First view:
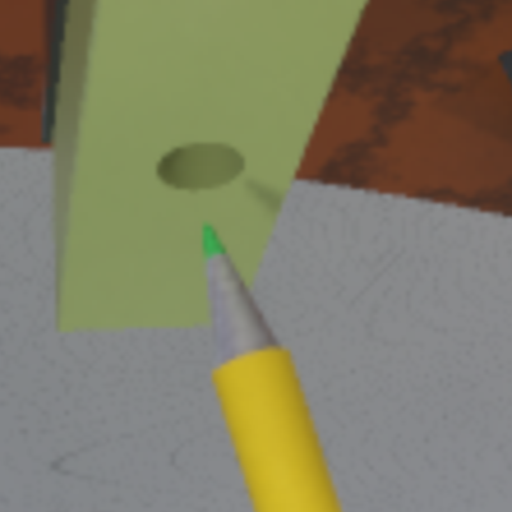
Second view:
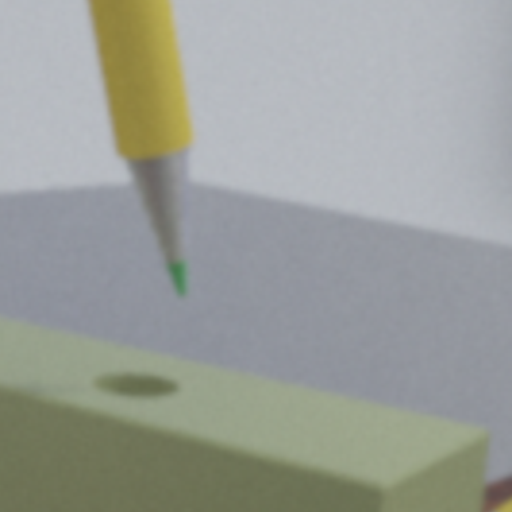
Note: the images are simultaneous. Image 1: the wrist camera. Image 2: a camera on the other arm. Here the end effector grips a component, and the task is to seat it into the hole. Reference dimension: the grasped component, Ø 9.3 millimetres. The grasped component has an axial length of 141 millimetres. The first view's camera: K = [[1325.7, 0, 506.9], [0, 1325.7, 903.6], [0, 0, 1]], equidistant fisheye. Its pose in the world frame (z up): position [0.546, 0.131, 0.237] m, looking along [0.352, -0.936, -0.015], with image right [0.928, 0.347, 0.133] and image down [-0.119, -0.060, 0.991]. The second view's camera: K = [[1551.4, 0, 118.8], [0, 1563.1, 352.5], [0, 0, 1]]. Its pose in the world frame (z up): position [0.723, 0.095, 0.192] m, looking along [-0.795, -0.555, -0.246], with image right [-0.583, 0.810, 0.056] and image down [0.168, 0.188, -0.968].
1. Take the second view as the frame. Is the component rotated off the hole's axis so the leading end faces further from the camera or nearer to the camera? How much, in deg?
further, 7.9°

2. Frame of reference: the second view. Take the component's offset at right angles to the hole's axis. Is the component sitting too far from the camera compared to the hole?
No

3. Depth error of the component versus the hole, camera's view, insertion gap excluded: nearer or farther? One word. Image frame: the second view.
nearer

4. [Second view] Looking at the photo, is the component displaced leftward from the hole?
No

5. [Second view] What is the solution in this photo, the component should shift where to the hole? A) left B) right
A
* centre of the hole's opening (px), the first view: (200, 167)
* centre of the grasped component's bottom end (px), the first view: (205, 224)
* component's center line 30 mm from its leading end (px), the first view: (281, 459)
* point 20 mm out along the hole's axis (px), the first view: (210, 305)
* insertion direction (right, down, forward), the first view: [-0.13, -0.99, 0.01]
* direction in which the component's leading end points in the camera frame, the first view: [-0.31, -0.93, -0.18]
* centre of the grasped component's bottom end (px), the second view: (182, 295)
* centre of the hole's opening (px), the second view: (135, 385)
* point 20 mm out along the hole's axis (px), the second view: (145, 222)
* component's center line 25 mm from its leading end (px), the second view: (145, 88)
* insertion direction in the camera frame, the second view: [-0.06, 0.97, 0.25]
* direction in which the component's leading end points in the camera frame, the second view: [0.18, 0.91, 0.36]
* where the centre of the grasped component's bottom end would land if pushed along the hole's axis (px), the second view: (175, 392)
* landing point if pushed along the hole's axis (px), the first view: (200, 142)
